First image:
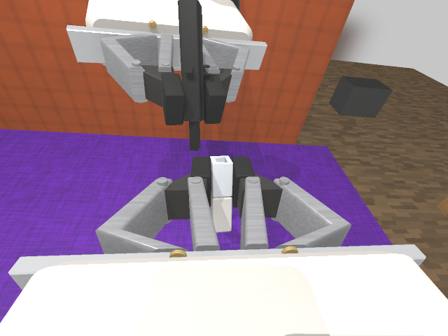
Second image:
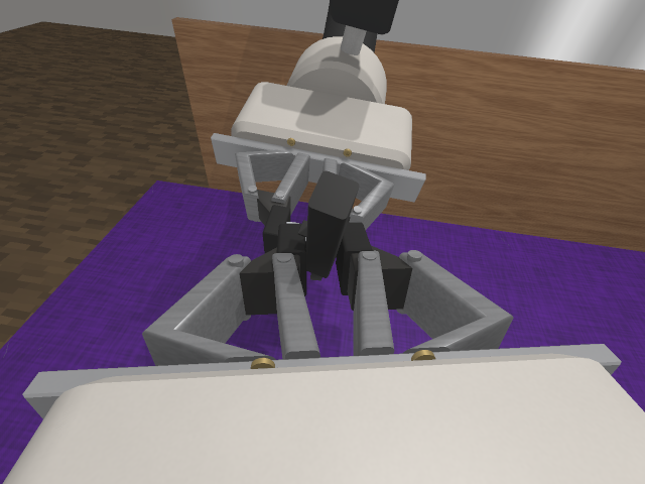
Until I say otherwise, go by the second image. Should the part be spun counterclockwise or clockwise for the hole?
Counterclockwise
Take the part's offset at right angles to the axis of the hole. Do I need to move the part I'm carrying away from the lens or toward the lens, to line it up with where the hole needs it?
I need to move it away from the lens.
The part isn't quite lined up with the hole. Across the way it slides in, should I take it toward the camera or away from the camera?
away
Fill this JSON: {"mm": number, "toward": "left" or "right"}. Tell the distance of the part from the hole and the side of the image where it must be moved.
{"mm": 12.0, "toward": "left"}
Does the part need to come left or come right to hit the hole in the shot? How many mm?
Left, 12.0 mm
